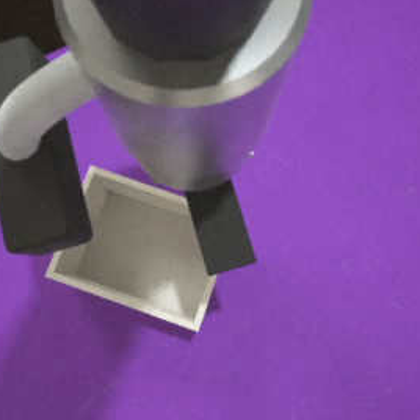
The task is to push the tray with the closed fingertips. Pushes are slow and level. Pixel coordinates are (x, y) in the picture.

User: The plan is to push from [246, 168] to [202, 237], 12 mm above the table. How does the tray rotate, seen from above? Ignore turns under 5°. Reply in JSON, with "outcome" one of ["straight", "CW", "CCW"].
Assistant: {"outcome": "CW"}

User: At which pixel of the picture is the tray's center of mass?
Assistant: [147, 250]

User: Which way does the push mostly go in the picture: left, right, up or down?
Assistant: down
